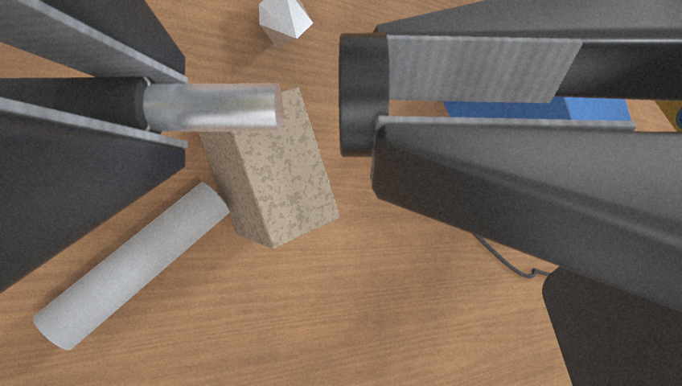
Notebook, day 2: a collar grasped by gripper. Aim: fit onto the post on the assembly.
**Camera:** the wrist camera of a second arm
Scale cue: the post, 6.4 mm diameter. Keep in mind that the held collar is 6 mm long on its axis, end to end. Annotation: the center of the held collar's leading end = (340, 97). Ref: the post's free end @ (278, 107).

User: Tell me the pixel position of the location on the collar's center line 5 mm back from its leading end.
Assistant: (378, 97)
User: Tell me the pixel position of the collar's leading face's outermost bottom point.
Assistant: (340, 156)
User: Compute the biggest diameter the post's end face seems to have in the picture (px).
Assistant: 48
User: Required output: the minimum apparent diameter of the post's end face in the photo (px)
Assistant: 8
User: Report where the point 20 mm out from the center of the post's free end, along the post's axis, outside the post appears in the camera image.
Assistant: (425, 106)
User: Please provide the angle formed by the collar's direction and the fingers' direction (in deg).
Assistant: 1.9
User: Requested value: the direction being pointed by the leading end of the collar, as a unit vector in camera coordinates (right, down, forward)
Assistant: [-1.00, 0.00, 0.03]
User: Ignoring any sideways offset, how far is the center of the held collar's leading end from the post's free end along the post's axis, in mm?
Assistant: 8.5 mm
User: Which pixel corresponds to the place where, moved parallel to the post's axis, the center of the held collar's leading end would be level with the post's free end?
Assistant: (277, 97)
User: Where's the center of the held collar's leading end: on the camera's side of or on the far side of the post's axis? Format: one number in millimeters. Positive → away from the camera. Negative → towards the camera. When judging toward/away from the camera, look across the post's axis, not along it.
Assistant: -0.9
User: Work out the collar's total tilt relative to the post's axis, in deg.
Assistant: 0.0
